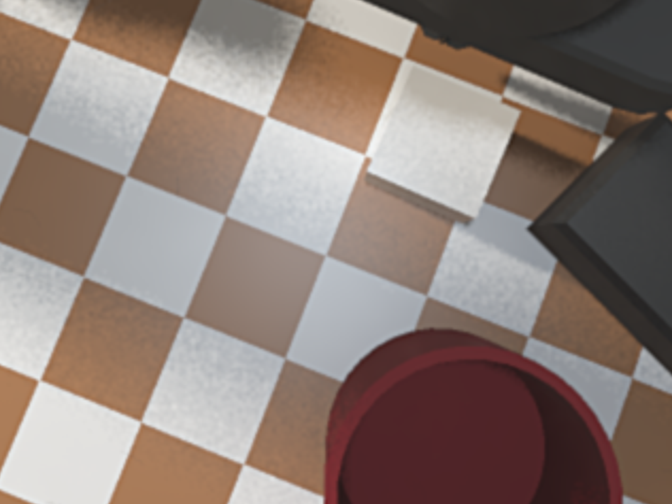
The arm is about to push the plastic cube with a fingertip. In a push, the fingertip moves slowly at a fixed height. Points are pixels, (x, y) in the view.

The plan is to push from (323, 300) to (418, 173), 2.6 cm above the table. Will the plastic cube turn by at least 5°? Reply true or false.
false
